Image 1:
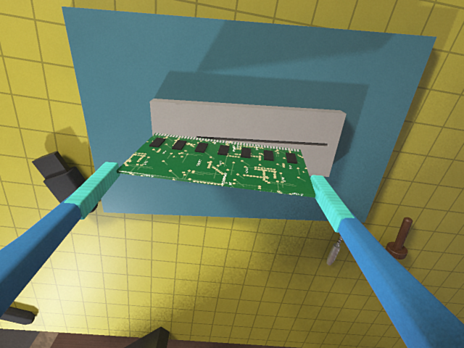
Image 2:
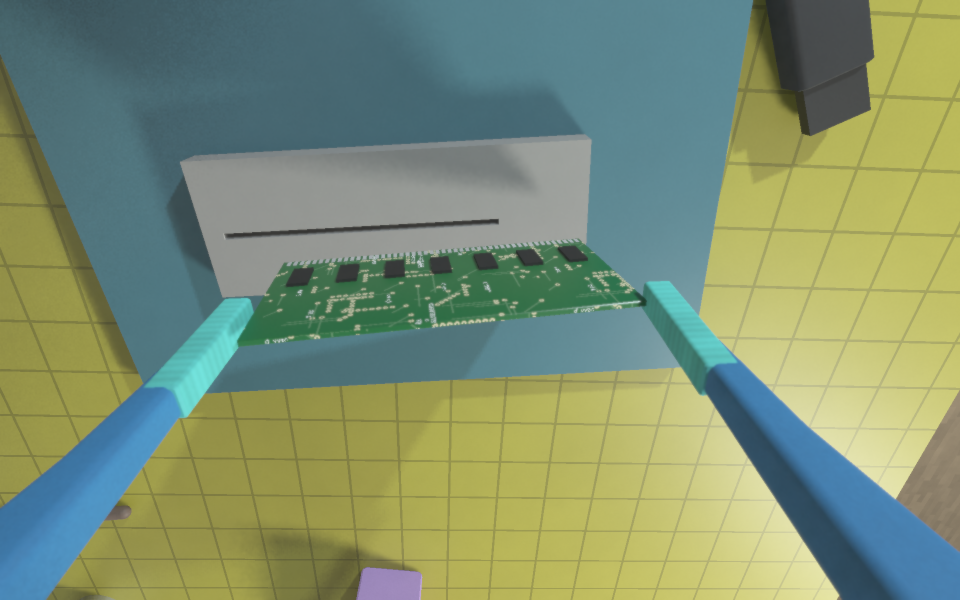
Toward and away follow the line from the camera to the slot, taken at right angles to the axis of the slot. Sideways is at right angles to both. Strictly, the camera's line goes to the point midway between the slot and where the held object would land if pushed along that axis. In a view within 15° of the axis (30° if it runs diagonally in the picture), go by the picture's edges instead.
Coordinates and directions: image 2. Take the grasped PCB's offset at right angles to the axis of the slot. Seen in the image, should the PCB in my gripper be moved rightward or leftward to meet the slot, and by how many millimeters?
Leftward, 27.1 mm

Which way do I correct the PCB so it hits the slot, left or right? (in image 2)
left

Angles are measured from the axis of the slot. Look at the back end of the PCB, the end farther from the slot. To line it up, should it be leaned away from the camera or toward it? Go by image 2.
Away

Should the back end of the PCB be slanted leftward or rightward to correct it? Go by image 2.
It should be slanted leftward.
